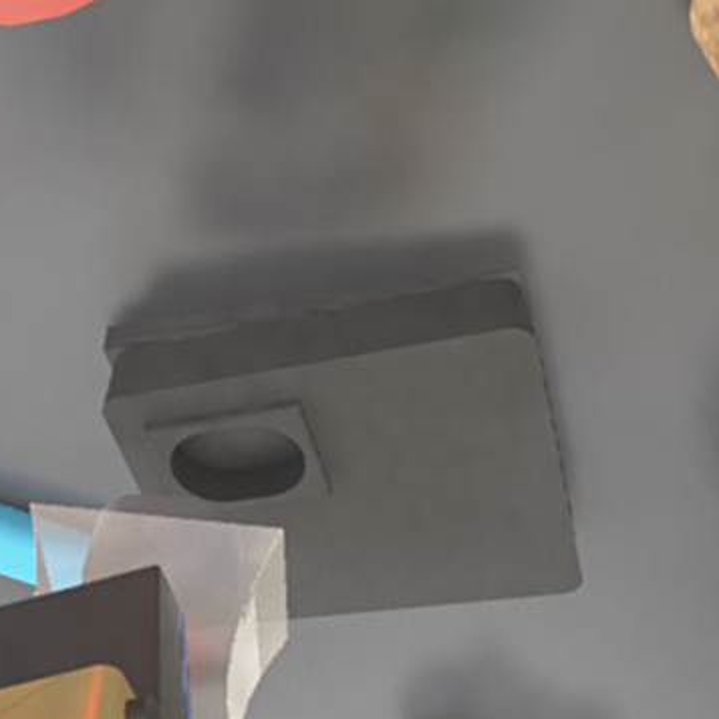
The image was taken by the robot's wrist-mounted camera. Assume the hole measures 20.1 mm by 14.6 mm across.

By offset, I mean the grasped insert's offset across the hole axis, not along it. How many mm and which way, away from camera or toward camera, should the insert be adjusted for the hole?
6 mm away from the camera.
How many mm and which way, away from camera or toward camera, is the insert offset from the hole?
6 mm toward the camera.
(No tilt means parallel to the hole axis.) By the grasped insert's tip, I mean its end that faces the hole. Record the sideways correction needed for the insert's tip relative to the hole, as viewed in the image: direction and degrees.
Left, 4°
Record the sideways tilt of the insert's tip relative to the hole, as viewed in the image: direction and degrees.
Right, 4°
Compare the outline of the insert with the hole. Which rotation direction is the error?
Clockwise
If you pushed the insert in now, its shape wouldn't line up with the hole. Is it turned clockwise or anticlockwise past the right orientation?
It's turned clockwise past it.
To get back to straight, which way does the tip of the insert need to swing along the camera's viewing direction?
Away from the camera
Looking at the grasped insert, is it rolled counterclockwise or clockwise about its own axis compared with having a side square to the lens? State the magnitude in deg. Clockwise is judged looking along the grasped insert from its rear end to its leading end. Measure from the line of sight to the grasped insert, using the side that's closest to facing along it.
counterclockwise, 14°
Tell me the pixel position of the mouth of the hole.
(237, 465)
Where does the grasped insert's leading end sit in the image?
(171, 530)
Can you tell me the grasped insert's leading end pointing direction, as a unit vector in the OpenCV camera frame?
[0.22, -0.59, 0.77]
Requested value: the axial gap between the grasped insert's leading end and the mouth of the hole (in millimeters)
19 mm
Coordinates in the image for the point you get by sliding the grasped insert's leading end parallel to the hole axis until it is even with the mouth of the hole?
(187, 430)
